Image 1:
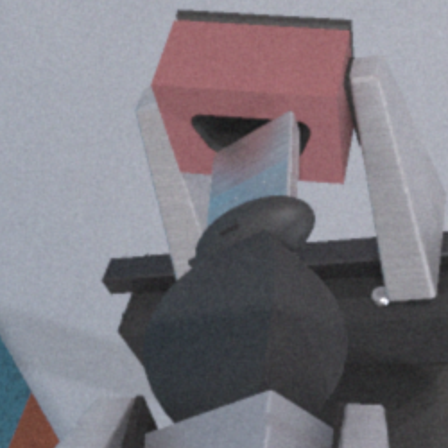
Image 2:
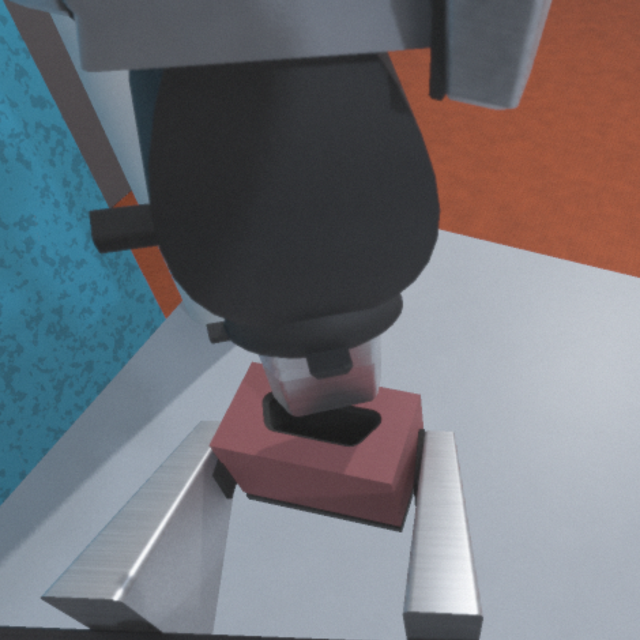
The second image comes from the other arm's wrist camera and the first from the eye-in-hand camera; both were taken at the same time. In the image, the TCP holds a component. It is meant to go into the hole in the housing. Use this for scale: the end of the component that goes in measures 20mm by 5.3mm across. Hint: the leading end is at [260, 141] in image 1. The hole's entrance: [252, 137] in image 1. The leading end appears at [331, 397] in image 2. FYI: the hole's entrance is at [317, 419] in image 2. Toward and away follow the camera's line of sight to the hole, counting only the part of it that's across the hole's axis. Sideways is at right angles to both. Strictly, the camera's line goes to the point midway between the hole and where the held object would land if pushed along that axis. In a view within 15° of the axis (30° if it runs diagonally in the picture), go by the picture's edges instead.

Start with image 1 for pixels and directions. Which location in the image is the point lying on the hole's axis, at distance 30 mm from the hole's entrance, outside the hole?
[222, 253]

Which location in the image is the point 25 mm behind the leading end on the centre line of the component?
[253, 246]

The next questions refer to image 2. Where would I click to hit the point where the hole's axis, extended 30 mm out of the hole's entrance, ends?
[272, 300]

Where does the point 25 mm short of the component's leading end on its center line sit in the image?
[314, 305]

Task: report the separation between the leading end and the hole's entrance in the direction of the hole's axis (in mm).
4.2

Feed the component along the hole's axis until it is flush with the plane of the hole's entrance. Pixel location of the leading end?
[336, 410]

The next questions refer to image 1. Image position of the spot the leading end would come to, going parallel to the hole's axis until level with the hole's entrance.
[264, 126]

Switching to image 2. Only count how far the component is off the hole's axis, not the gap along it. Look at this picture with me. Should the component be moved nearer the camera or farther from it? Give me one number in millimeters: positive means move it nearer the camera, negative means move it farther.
+0.6 mm

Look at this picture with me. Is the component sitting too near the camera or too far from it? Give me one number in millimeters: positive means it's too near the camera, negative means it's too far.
-0.6 mm

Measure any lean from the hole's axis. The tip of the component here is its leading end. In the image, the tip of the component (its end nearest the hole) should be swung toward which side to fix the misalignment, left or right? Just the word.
right

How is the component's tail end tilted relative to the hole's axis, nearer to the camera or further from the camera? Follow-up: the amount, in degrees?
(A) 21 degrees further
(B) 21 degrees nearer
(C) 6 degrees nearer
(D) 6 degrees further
C

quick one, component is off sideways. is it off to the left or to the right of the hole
to the right

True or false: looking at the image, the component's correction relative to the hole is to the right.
False

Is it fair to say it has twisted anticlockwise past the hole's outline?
Yes
